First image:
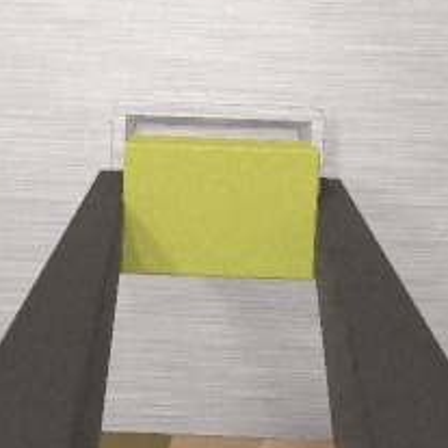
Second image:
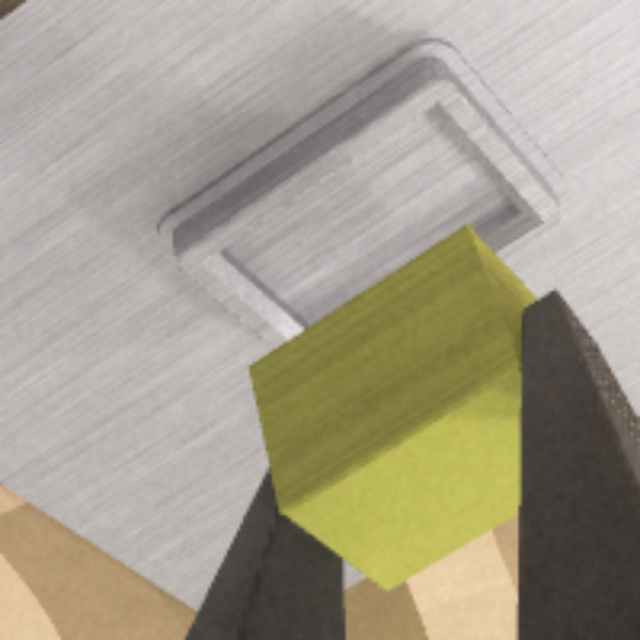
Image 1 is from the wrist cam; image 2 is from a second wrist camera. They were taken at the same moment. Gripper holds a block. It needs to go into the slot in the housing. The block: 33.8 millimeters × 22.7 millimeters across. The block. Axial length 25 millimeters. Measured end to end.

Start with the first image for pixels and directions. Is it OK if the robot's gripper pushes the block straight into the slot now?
Yes. It's lined up and straight, so guide it straight in.
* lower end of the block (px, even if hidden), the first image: (217, 195)
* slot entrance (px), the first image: (216, 184)
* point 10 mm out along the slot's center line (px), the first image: (216, 189)
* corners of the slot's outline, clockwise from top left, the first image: (134, 124), (302, 130), (297, 244), (130, 238)
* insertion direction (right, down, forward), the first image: [0.01, -0.06, 1.00]
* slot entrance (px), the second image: (374, 241)
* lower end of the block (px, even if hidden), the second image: (404, 340)
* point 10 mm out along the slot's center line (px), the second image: (389, 290)
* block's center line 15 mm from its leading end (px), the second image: (430, 424)
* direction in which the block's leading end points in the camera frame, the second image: [-0.21, -0.68, 0.70]
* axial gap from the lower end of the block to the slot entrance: 20 mm
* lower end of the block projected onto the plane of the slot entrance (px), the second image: (373, 241)
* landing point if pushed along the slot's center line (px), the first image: (216, 185)
